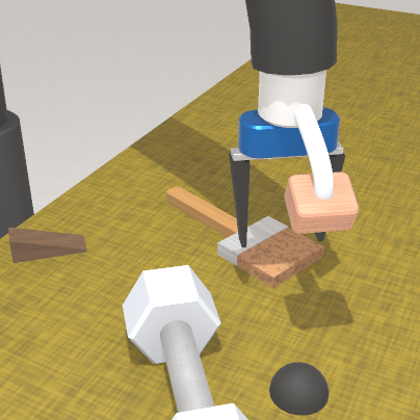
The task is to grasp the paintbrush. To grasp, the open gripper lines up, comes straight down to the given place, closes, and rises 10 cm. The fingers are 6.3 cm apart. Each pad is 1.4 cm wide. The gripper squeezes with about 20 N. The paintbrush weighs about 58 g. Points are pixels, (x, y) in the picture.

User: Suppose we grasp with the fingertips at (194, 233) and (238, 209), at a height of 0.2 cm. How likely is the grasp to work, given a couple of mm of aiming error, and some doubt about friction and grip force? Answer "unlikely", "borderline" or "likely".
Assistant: likely
